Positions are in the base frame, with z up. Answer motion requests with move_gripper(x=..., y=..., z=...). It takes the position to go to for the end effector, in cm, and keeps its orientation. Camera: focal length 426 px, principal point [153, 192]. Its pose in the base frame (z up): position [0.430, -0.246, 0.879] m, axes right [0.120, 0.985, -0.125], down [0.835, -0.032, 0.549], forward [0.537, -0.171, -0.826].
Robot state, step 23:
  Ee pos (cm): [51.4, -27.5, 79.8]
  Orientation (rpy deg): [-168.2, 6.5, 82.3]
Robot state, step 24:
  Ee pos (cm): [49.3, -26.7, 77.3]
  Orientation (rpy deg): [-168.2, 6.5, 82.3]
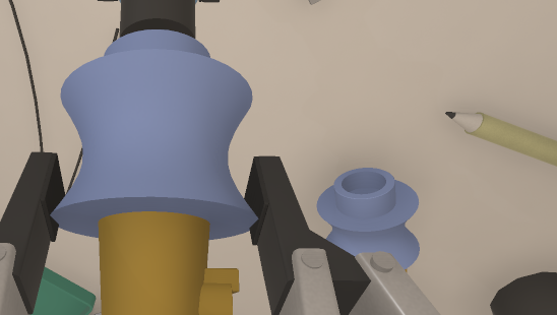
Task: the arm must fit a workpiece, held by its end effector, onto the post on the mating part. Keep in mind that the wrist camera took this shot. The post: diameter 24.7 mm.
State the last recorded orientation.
[-168.2, 6.5, 82.3]

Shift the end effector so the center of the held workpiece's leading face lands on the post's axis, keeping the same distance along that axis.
move_gripper(x=49.3, y=-26.7, z=77.3)
